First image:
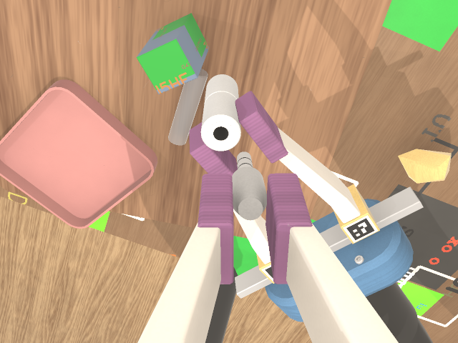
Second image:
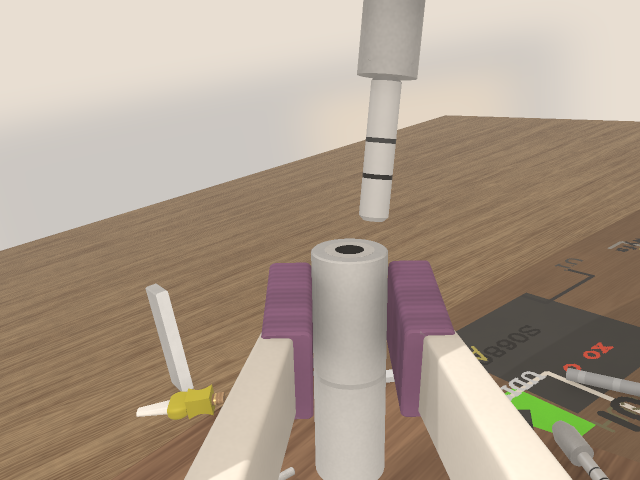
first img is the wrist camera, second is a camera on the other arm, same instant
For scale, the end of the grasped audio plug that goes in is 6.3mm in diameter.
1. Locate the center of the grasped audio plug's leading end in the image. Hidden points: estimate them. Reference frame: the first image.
x=243, y=157
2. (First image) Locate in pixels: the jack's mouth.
x=220, y=133
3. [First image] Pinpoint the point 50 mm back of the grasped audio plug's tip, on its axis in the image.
x=249, y=203
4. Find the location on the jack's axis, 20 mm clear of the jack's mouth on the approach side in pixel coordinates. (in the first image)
x=220, y=153
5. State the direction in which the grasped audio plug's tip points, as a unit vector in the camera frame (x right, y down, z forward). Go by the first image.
[-0.01, -0.34, 0.94]
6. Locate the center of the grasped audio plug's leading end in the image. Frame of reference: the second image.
x=373, y=220
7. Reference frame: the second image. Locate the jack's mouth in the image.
x=349, y=249
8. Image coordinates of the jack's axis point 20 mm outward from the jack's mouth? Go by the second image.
x=349, y=166
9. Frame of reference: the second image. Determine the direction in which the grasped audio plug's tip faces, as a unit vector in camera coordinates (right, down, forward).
[-0.08, 0.98, 0.17]
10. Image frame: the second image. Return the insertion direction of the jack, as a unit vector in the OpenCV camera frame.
[0.02, 0.95, 0.30]
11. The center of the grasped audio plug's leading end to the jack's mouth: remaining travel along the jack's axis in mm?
10.4 mm
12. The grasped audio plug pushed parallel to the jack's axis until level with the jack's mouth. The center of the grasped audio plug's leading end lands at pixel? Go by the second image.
x=372, y=265
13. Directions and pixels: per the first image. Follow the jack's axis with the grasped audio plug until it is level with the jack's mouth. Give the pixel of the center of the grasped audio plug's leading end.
x=243, y=147
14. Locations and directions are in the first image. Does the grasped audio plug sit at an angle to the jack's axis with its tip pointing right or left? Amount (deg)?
0 deg
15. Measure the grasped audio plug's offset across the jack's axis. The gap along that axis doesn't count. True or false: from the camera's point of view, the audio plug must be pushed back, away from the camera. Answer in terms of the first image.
False
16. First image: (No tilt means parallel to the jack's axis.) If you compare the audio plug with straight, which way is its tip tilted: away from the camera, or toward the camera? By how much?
Away from the camera, 10 degrees
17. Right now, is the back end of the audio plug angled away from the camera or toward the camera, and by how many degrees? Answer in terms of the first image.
Toward the camera, 10 degrees
